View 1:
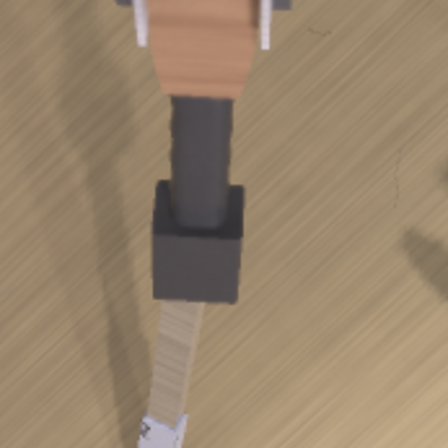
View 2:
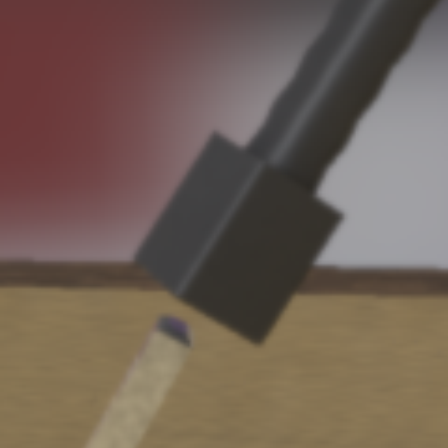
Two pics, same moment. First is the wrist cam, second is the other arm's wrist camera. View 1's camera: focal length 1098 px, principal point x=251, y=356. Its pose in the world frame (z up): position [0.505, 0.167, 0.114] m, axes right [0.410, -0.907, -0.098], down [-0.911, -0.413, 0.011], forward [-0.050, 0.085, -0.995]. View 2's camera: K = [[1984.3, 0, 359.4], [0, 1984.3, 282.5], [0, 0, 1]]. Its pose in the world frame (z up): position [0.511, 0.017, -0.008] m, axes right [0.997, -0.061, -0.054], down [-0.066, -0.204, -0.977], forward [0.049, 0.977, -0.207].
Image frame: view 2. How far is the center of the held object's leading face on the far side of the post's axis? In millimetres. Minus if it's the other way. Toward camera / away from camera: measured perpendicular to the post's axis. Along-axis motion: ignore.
-1.3
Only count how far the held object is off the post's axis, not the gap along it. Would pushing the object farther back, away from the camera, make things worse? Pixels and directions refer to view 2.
No
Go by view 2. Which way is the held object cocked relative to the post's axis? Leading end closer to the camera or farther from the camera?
Closer
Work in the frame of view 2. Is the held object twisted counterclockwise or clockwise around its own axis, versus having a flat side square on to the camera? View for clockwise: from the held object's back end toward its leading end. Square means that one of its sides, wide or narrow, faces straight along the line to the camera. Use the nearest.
Counterclockwise
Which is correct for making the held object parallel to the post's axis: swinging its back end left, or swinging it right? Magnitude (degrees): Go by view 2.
Left, 3°
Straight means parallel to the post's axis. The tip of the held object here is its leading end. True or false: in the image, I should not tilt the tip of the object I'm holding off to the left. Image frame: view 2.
True
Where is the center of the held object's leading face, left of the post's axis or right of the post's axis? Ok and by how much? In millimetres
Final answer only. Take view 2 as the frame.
Right, 0.3 mm
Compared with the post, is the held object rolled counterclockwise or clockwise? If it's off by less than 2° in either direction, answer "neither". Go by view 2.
Counterclockwise
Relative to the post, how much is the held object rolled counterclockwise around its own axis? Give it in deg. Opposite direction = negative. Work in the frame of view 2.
21
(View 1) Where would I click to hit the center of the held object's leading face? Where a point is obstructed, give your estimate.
x=196, y=275
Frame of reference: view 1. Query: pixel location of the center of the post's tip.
x=186, y=283
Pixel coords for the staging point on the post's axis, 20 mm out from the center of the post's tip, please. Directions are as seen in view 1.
x=200, y=201
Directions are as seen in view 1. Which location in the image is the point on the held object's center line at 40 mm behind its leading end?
x=203, y=57
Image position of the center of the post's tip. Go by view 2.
x=179, y=324
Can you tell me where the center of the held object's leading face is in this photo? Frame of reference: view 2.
x=194, y=303
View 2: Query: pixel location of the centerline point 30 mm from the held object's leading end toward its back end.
x=374, y=24
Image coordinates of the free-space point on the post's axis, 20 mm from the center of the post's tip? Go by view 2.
x=286, y=135
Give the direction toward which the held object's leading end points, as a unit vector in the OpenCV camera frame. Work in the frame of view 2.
[-0.54, 0.84, 0.02]
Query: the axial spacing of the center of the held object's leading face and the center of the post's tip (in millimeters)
2.7 mm
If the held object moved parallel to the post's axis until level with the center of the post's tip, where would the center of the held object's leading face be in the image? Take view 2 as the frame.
x=180, y=328
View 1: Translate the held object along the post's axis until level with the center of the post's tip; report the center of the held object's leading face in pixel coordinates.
x=195, y=285
